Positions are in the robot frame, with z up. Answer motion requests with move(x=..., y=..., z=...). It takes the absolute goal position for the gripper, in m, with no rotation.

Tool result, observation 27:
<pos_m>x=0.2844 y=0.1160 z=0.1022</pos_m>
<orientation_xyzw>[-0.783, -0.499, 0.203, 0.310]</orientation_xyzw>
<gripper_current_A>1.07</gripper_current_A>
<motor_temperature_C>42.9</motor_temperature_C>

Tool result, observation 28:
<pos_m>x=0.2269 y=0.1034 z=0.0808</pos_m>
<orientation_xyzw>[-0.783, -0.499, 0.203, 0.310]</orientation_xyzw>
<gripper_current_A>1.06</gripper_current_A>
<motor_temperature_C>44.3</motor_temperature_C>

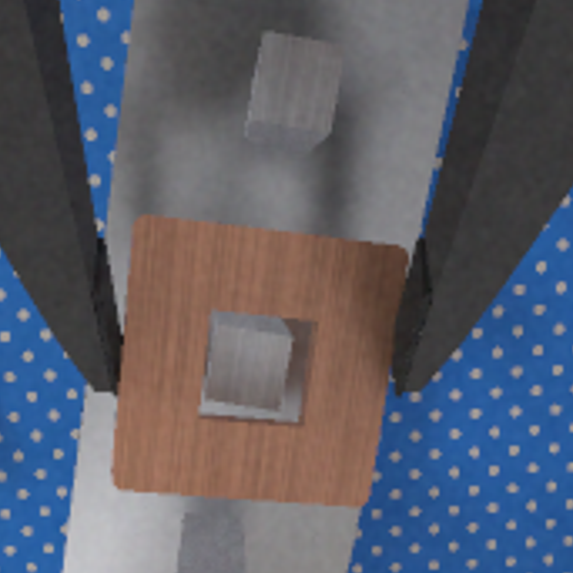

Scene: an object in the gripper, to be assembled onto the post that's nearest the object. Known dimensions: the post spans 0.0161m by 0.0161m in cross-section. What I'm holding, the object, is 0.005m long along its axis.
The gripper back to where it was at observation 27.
move(x=0.2844, y=0.1160, z=0.1022)
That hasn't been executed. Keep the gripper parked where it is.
move(x=0.2269, y=0.1034, z=0.0808)
